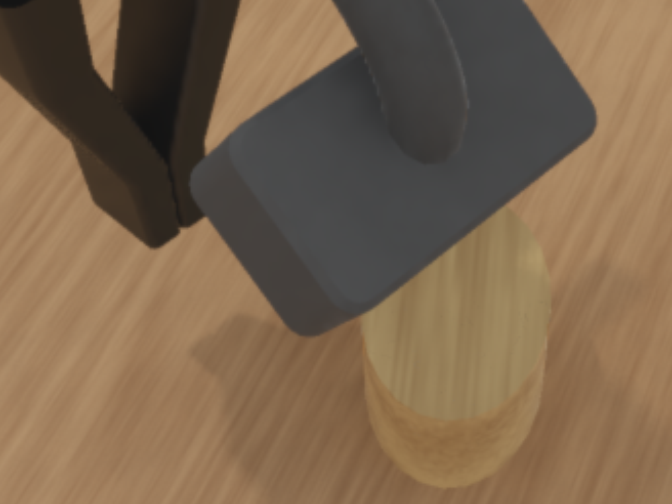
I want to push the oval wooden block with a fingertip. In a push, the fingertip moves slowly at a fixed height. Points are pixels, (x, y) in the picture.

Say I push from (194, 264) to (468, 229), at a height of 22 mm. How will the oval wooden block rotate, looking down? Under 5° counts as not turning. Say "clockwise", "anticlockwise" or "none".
clockwise
